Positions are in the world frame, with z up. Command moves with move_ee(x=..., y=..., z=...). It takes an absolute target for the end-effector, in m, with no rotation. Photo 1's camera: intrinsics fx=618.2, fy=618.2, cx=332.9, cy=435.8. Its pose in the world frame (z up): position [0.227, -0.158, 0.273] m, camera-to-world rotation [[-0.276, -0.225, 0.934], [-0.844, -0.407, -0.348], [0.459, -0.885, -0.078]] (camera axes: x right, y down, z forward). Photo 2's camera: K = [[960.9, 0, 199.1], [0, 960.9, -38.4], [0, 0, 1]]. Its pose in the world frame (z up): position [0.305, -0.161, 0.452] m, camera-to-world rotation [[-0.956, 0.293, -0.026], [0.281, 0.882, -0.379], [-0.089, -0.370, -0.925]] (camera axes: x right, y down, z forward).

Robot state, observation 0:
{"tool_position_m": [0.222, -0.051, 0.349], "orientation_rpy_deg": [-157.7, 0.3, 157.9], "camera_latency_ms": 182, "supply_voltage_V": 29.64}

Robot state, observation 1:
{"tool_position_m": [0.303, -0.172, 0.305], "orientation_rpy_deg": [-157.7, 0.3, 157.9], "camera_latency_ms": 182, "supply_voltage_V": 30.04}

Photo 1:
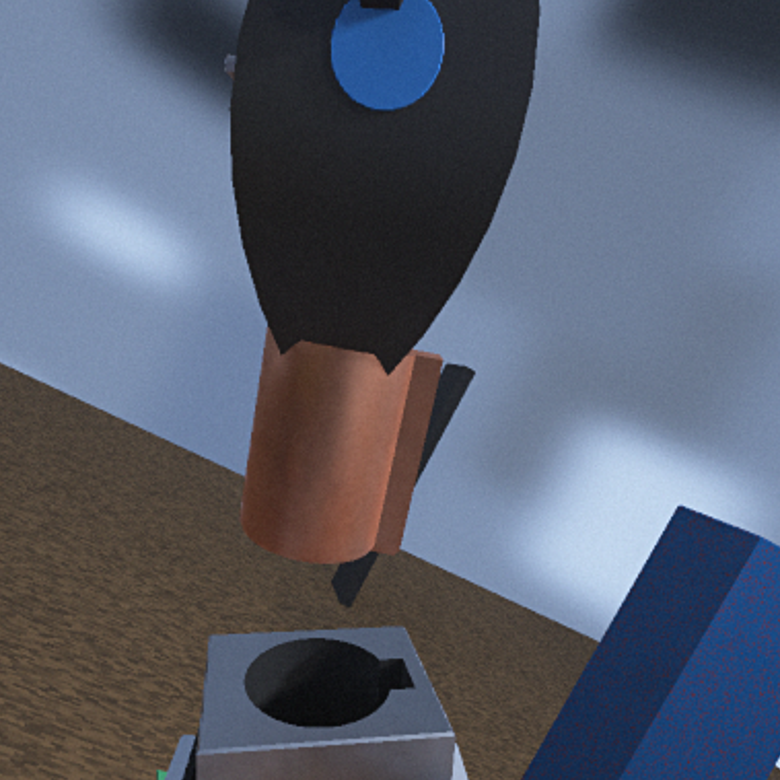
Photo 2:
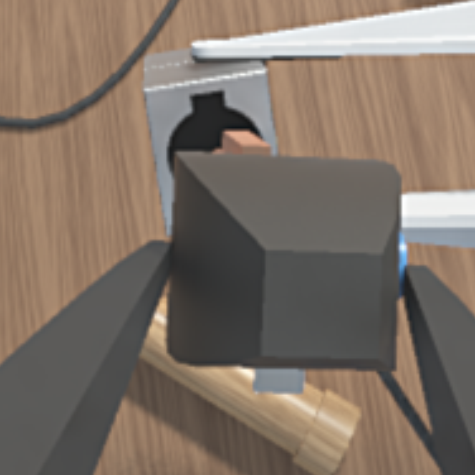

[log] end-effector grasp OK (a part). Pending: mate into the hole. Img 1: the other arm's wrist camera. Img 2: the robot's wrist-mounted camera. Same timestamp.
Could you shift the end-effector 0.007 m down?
move_ee(x=0.303, y=-0.172, z=0.298)
